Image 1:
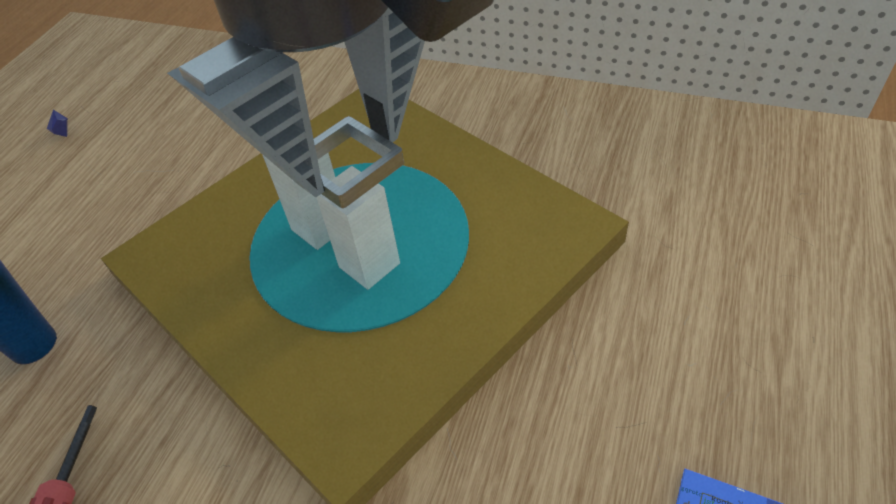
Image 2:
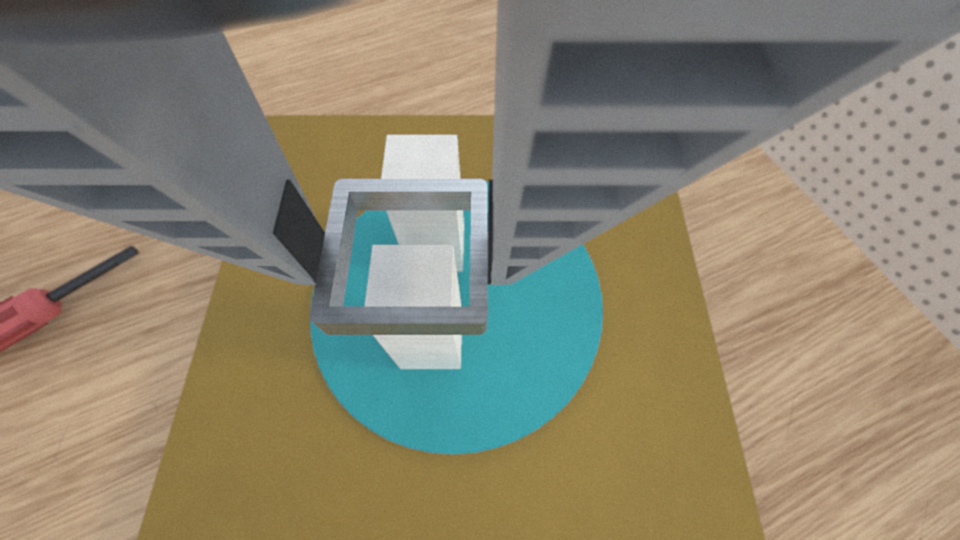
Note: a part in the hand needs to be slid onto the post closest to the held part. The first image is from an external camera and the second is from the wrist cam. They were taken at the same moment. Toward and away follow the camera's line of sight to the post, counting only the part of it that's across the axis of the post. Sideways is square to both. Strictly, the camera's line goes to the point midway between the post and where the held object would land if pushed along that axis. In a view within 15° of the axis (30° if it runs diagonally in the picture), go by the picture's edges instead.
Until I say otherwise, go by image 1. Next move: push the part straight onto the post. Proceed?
Yes. It's lined up and straight, so slide it straight on.
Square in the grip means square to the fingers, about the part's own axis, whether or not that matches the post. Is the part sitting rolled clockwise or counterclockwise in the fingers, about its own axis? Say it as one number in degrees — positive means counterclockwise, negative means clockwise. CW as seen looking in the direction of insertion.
0.0
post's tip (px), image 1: (349, 189)
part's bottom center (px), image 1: (347, 167)
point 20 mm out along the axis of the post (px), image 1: (341, 161)
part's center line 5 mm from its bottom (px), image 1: (345, 160)
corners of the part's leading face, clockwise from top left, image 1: (289, 171), (351, 129), (406, 163), (343, 210)
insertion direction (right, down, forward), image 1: [0.08, 0.64, 0.77]
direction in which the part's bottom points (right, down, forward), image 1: [0.08, 0.64, 0.76]
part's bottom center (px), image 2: (410, 261)
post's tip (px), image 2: (409, 281)
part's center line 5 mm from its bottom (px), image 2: (407, 252)
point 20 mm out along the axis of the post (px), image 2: (397, 251)
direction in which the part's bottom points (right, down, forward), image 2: [0.00, 0.44, 0.90]
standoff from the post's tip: 14.2 mm
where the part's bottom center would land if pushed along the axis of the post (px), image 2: (417, 282)
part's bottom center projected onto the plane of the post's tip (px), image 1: (352, 187)
